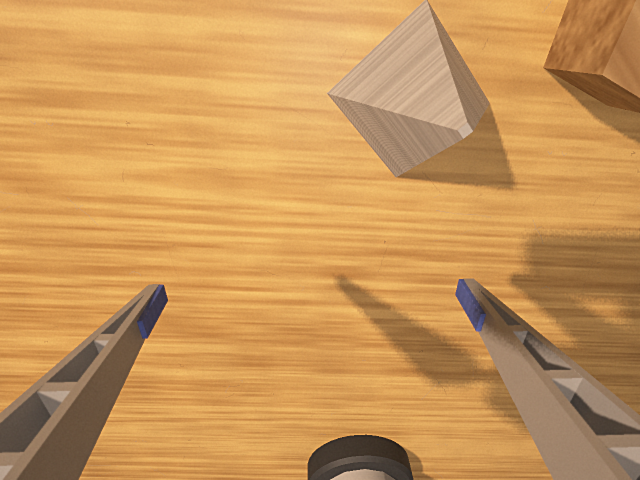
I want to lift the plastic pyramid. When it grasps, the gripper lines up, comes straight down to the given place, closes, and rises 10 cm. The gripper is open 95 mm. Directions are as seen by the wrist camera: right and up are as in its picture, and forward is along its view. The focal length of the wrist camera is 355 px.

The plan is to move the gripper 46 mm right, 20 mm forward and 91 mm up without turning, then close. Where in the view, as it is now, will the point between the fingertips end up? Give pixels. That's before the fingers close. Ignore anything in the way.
(434, 45)

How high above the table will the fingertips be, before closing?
22 mm

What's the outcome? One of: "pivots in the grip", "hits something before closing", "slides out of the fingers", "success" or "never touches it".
slides out of the fingers
